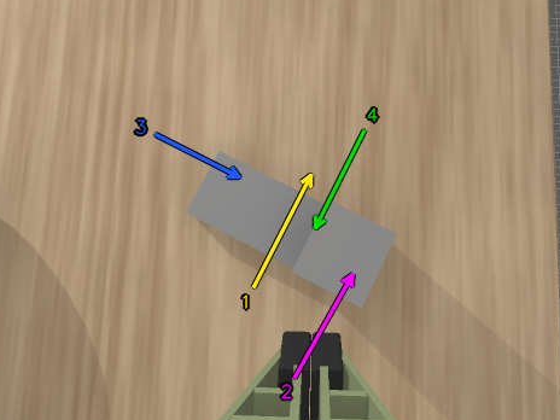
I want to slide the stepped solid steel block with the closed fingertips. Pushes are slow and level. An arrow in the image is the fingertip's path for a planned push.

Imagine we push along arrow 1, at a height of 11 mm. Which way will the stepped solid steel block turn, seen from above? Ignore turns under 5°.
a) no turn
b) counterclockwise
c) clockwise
c
